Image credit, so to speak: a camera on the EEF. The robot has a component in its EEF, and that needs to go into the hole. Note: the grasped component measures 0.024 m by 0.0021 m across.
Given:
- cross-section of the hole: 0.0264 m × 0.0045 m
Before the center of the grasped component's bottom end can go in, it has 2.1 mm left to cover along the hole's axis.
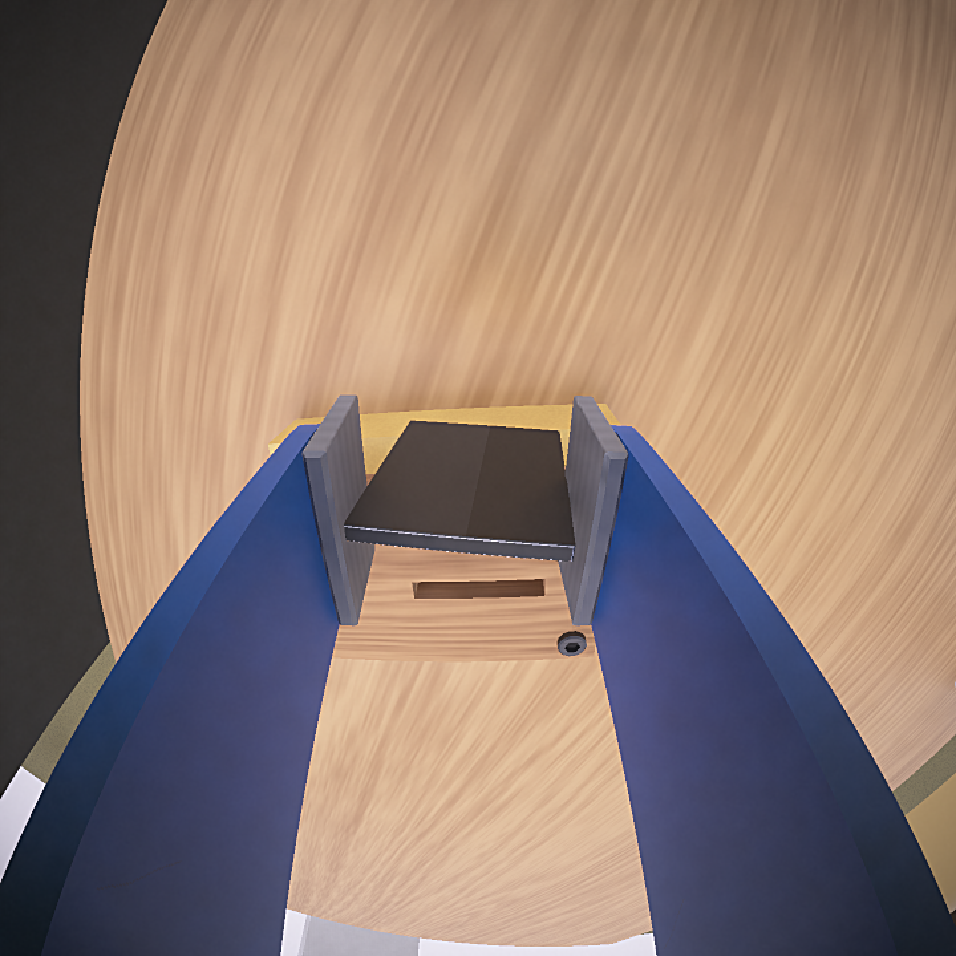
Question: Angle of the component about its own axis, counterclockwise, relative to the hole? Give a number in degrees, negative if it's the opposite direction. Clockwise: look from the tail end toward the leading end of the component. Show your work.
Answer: Across its leading end, its midline runs from [410, 425] to [558, 436]
Matched to the hole, that would run from [411, 432] to [559, 429]
So it's rolled about 5° clockwise
Answer: -5
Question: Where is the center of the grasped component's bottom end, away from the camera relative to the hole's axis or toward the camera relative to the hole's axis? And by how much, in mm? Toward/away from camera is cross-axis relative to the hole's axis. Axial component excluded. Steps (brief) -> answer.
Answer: Leading end at [484, 430], hole at [478, 589]
Gap along the axis ≈ 2.1 mm
Pushed straight in, it lands at [484, 426]
Its miss has a component of 163.6 px toward the camera
Scale that way ≈ 4.81 px/mm
Offset = 163.6 / 4.81 = 34.0 mm
Answer: 34.0 mm toward
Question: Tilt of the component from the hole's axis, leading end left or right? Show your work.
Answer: Leading end at [484, 430]
30 mm back along its center line: [458, 534]
If it were straight, that would be at [477, 529]
The difference has a component of 18.7 px left
At about 9.61 px/mm, that's 18.7 / 9.61 = 1.9 mm
Its tail end leans asin(1.9 / 30) = 4° that way, so its leading end points right
Answer: right
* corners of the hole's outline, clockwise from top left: [411, 581], [545, 578], [544, 596], [414, 599]
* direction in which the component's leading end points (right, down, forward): [0.10, -0.45, 0.89]
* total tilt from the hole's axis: 4°
